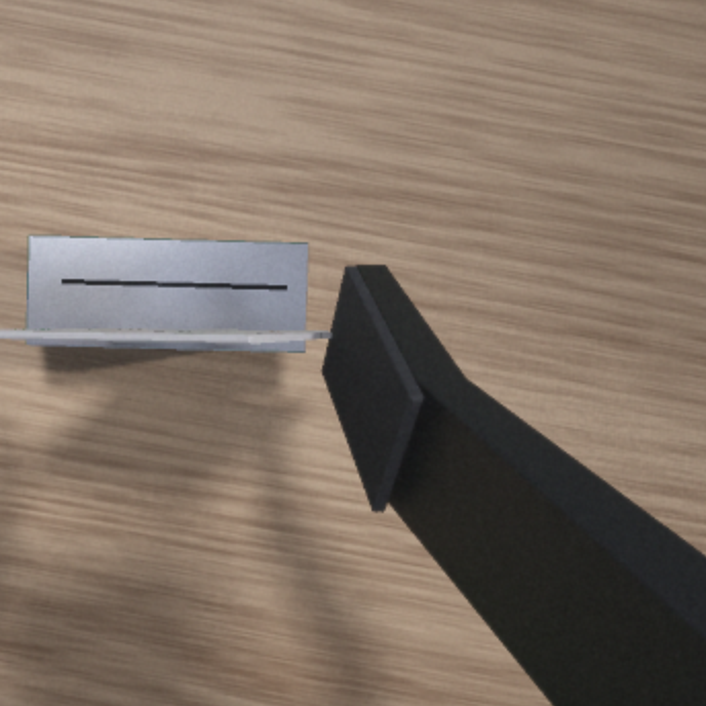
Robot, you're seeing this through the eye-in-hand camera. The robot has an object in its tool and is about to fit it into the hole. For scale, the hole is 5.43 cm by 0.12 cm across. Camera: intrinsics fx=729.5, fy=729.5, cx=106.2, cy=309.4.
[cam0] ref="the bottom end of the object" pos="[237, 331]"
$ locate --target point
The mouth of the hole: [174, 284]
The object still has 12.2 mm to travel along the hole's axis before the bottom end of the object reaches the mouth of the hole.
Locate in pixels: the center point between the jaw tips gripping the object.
[119, 320]
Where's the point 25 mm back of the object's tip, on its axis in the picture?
[200, 332]
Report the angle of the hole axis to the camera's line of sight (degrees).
5
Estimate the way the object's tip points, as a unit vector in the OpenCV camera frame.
[0.45, 0.02, 0.89]
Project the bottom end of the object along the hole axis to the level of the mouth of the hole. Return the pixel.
[228, 329]
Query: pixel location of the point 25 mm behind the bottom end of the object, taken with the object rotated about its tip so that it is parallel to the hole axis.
[261, 338]
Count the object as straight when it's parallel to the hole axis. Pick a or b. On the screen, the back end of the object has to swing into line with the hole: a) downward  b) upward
a
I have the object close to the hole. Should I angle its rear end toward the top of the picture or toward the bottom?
Bottom
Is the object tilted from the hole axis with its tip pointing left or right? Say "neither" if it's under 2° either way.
Right
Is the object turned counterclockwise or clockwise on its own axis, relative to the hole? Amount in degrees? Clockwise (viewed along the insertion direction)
2° counterclockwise
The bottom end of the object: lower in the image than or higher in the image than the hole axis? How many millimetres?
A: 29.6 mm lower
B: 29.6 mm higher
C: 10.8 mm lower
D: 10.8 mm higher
C
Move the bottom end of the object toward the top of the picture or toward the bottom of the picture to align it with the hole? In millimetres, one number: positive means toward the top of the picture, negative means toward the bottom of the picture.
10.8
